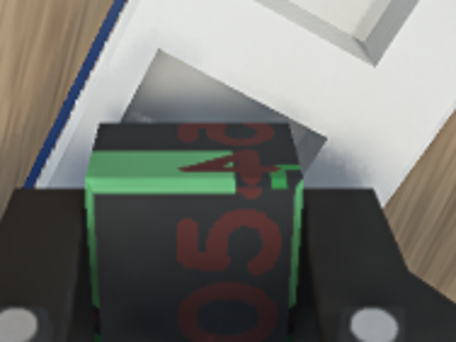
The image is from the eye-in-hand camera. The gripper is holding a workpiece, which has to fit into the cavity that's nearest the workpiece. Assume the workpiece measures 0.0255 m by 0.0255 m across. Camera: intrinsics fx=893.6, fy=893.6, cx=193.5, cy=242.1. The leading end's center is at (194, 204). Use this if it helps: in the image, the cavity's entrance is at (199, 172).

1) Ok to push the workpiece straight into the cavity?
No. Tilt the workpiece's rear end 2° left, pivoting on its leading end. Twist it 28° clockwise, as seen from its rear end. Shift the workpiece 0.0019 m closer to the camera. Then push it straight in.

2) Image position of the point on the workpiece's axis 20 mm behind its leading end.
(194, 276)

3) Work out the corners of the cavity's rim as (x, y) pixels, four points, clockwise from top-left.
(158, 48), (328, 138), (234, 279), (76, 204)

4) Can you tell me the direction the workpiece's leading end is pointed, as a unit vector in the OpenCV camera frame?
[0.00, -0.48, 0.88]

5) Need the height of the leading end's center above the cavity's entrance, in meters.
0.0070 m

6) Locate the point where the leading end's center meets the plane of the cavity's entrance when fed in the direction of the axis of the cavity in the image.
(195, 183)

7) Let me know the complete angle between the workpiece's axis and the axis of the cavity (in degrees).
2°
